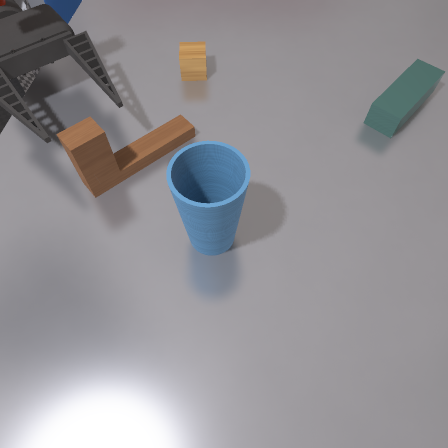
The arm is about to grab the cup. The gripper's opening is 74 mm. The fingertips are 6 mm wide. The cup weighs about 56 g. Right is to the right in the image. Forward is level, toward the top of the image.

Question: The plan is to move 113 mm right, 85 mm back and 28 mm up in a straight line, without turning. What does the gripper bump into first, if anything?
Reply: The stepped block
